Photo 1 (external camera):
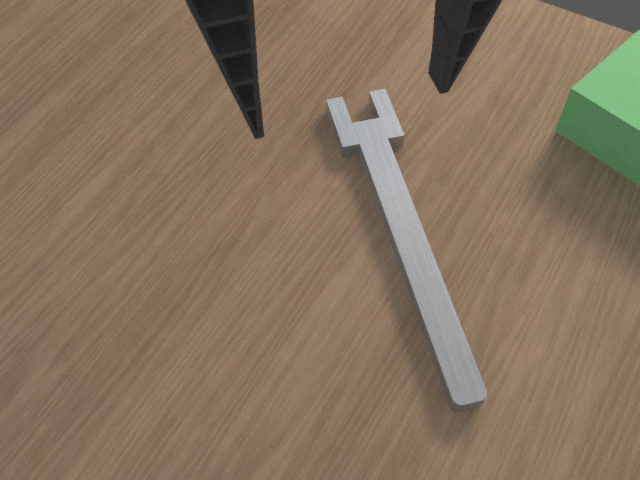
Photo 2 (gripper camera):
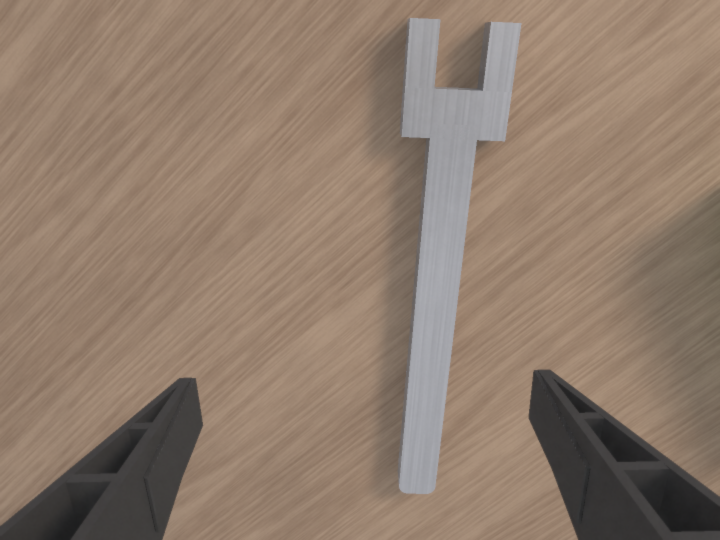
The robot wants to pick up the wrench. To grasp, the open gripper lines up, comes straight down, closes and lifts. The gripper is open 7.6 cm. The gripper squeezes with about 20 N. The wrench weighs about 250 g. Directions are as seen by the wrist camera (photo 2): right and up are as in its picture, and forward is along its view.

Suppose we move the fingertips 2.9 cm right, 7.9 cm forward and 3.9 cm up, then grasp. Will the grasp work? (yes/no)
yes

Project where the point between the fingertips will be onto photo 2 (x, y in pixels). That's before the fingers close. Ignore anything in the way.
[440, 245]
